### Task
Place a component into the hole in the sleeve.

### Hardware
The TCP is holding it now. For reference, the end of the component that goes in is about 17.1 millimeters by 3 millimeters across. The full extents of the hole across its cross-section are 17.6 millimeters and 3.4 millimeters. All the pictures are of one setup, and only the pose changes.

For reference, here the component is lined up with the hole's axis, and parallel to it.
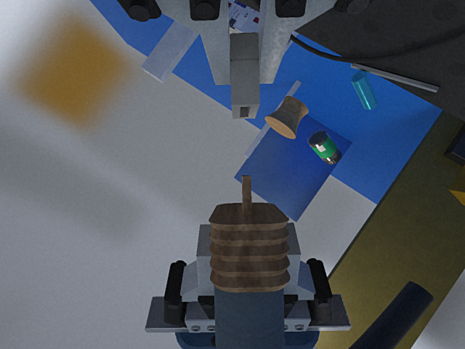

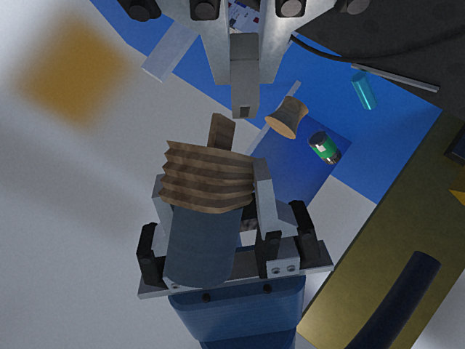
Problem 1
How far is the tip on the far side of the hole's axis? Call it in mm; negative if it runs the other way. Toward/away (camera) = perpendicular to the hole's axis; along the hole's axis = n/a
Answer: +5
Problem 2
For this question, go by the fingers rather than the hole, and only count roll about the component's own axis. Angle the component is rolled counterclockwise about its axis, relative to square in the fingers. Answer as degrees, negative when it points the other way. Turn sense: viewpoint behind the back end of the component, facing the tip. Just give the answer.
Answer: +21
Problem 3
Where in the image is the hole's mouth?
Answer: x=244, y=112
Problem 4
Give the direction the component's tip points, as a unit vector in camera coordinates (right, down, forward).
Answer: [0.17, -0.98, -0.06]

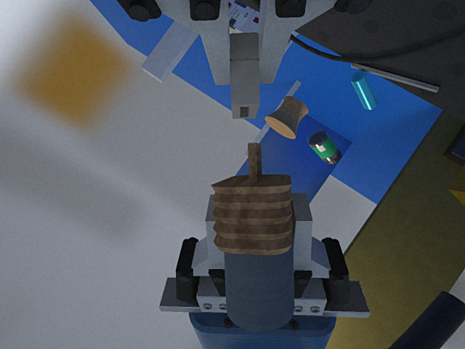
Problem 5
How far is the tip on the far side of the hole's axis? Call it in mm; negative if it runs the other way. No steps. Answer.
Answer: -1
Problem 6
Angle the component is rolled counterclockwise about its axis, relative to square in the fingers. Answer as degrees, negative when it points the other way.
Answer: +6
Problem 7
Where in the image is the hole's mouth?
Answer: x=244, y=112
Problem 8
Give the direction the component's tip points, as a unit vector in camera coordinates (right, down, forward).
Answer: [-0.04, -1.00, -0.07]
